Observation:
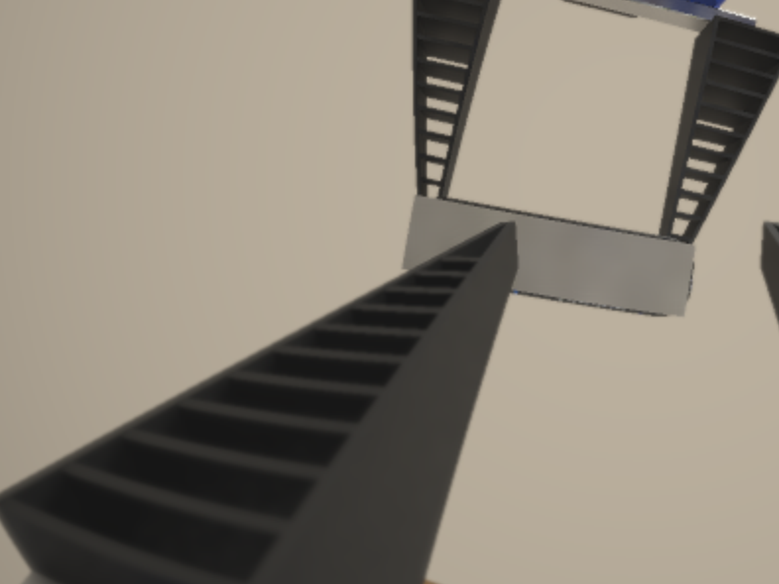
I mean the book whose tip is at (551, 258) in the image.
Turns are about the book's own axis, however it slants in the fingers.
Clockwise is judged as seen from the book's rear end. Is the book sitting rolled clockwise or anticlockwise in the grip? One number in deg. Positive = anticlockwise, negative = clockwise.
-2
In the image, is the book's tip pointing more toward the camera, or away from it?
Toward
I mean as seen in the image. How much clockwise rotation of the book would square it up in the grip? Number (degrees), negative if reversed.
2
